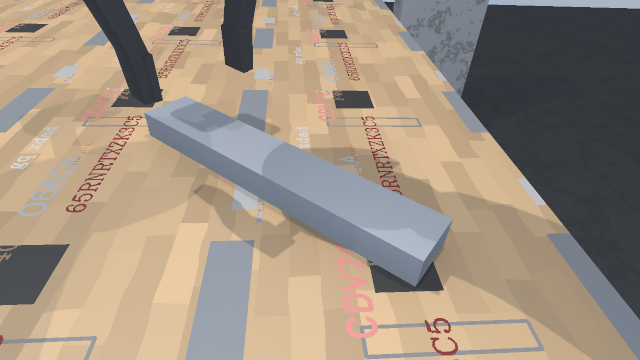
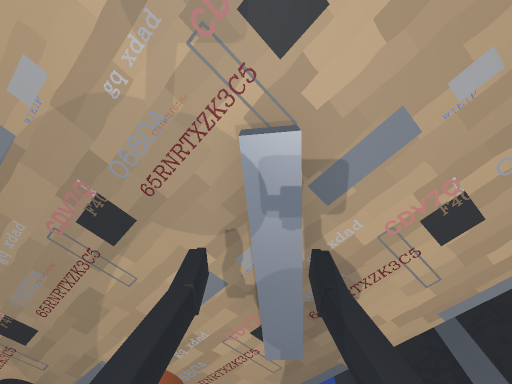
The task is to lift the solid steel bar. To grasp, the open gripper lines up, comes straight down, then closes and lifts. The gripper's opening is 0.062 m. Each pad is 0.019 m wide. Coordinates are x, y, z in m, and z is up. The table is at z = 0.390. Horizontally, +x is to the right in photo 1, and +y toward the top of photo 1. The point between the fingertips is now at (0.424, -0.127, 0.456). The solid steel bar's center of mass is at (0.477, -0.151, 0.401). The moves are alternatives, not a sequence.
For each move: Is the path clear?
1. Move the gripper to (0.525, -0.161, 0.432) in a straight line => Yes
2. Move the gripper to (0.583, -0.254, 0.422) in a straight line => Yes
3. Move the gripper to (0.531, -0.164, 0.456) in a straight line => Yes
